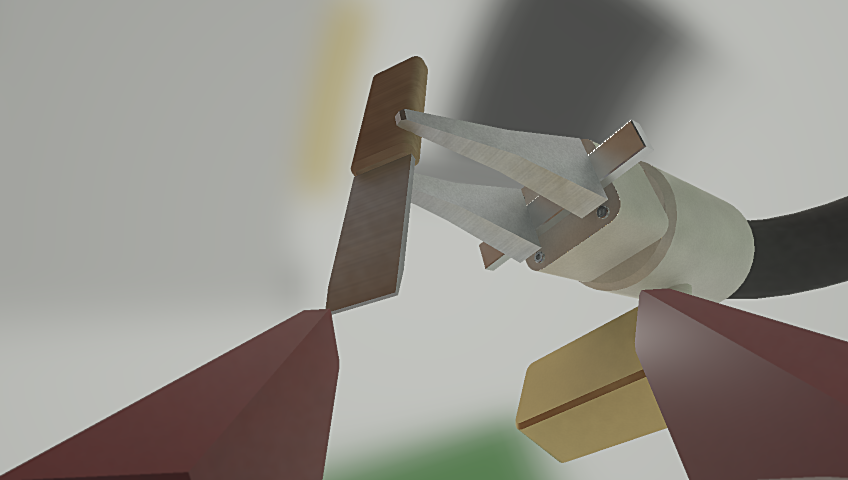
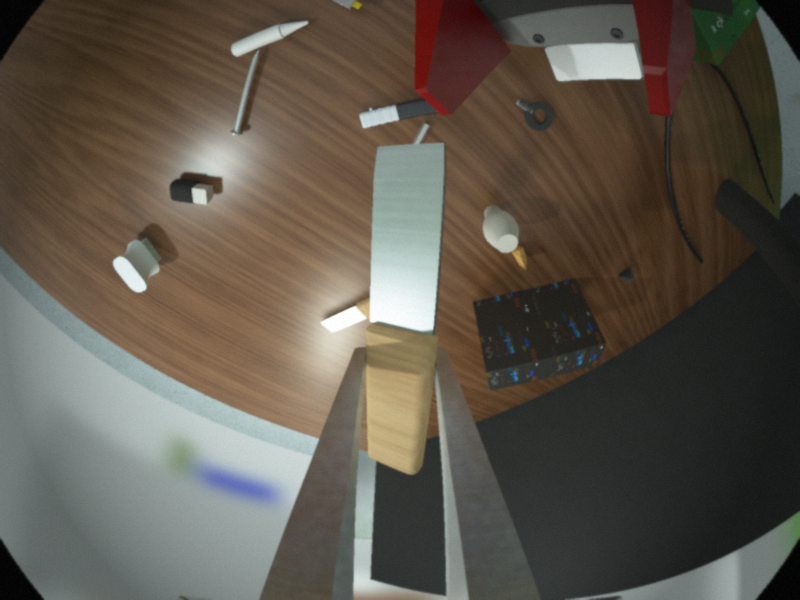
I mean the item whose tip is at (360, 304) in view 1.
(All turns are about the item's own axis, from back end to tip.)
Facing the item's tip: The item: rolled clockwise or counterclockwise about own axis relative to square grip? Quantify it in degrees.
27.5 deg clockwise
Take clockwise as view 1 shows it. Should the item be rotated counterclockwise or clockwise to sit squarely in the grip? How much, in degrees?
27.5 deg counterclockwise
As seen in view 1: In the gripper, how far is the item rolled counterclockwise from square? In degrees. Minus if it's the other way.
-27.5
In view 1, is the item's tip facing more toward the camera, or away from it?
toward
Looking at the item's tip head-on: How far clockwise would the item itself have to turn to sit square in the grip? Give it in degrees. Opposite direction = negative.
-27.5
